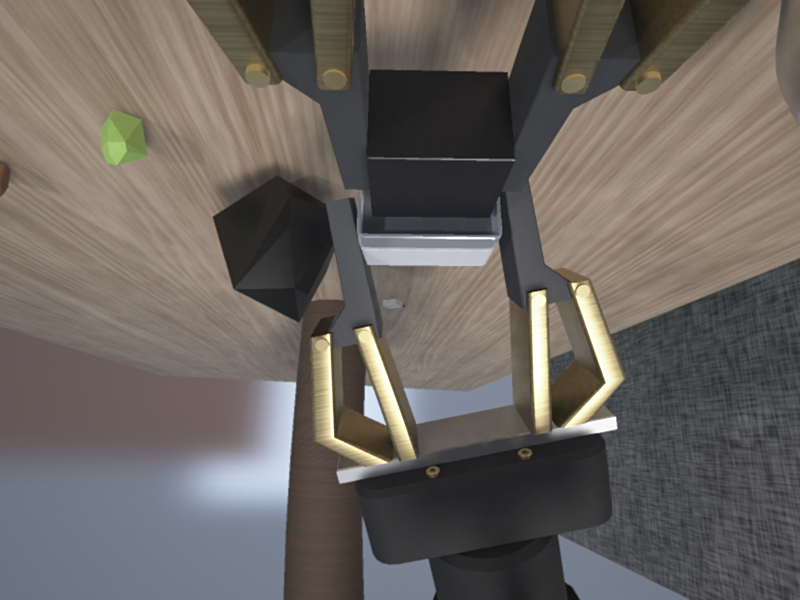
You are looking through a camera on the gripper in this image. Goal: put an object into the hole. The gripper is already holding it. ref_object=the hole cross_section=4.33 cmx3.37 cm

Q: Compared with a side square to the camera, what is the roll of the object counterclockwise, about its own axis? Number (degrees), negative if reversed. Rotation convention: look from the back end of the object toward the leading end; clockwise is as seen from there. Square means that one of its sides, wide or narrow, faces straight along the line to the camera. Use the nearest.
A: 8.5
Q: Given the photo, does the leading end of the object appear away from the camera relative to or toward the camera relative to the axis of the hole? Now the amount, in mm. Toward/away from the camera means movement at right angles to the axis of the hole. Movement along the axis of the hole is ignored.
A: away, 2.6 mm
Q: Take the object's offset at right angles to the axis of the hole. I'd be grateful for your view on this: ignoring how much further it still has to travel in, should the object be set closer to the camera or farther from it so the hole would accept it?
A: closer
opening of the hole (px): [429, 186]
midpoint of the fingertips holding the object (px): [432, 159]
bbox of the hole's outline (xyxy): [360, 141, 498, 235]
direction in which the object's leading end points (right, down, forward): [-0.02, 0.28, 0.96]
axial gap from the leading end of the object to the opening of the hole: 0.2 mm
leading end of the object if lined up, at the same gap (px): [429, 186]
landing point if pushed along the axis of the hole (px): [430, 179]
